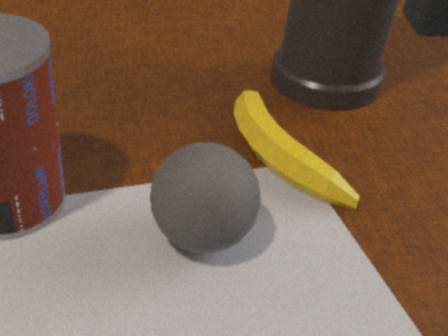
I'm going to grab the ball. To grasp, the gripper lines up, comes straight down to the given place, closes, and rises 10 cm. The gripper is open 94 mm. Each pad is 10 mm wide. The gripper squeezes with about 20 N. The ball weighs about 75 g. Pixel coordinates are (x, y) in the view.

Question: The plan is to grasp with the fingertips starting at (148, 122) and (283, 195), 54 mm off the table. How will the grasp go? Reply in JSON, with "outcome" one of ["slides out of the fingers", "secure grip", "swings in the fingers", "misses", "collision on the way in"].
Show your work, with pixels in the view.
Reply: Way in: clear.
The fingers overlap it by 8 mm from their tips.
They meet a corner or a slope.
That's too steep for friction to hold.
Answer: {"outcome": "slides out of the fingers"}
